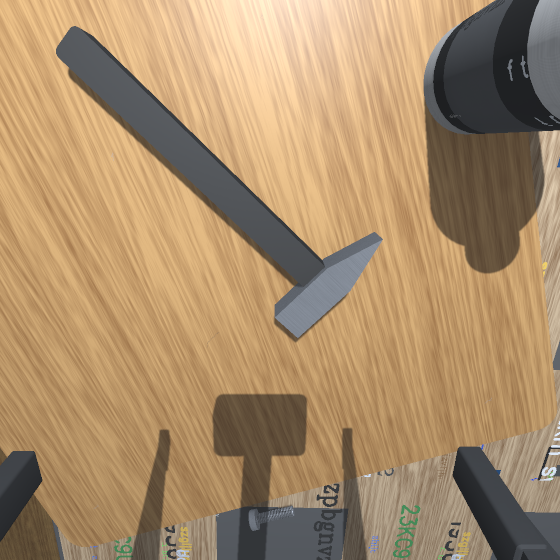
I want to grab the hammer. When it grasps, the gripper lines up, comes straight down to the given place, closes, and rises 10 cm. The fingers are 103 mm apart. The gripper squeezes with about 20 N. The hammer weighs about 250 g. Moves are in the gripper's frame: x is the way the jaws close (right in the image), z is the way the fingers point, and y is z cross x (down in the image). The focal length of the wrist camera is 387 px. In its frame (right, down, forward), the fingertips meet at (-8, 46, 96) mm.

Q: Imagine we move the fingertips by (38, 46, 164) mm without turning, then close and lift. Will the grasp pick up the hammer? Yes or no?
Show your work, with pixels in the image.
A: Open fingertips: (246, 329) and (395, 328)
Their height above the table: 6 mm
Way in: clear.
The fingers overlap it by 15 mm from their tips.
They only catch its edge, so the first finger pushes it aside.
Answer: No
